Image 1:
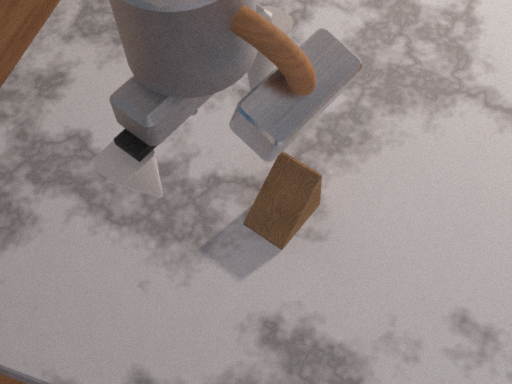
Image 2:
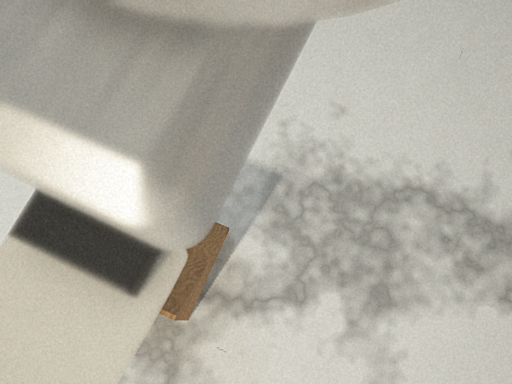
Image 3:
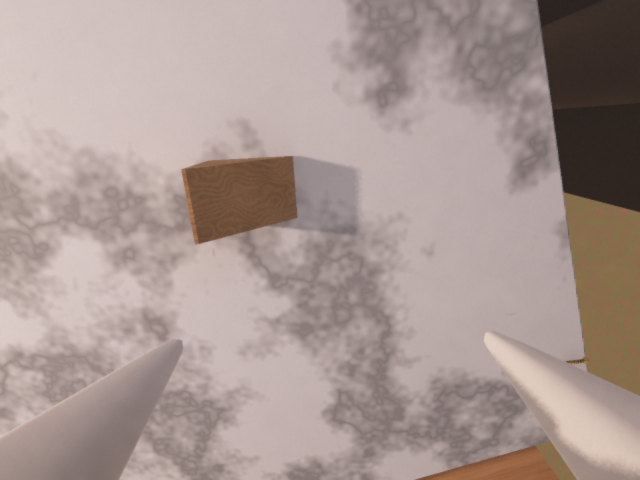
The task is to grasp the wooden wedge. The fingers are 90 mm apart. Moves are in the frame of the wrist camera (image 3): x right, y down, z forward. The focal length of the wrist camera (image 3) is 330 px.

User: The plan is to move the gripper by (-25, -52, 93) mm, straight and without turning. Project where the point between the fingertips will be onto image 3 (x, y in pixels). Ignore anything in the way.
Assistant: (284, 202)

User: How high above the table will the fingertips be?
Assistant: 18 mm

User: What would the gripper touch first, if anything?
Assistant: The wooden wedge
